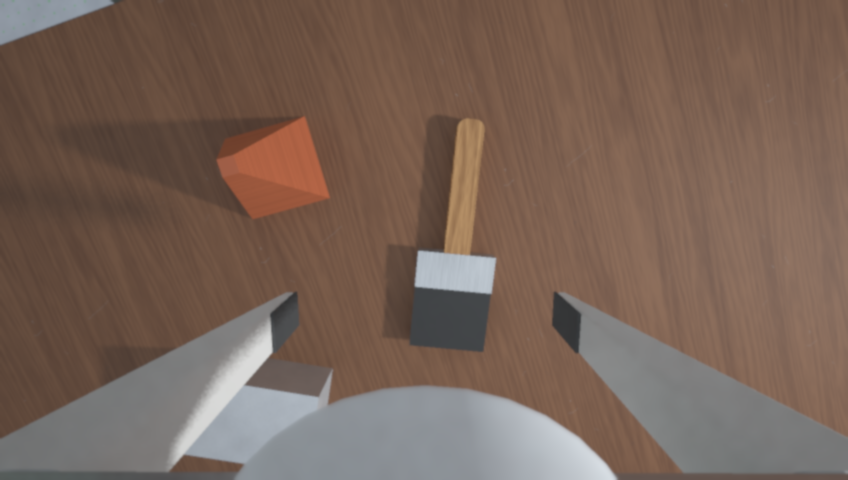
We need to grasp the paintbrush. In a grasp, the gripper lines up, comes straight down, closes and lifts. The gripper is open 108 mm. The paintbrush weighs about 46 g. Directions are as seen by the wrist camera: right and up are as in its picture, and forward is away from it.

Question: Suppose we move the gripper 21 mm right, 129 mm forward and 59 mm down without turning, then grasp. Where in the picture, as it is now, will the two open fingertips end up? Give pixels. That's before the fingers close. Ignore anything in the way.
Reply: (381, 356) and (523, 356)

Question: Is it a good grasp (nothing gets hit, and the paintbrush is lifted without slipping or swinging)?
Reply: No

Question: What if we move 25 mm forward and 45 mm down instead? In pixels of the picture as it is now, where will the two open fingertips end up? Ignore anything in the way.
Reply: (314, 391) and (534, 391)

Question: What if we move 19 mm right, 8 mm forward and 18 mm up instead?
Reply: (347, 265) and (589, 265)

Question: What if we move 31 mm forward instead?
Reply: (318, 297) and (532, 297)

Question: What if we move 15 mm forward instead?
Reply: (309, 302) and (541, 302)
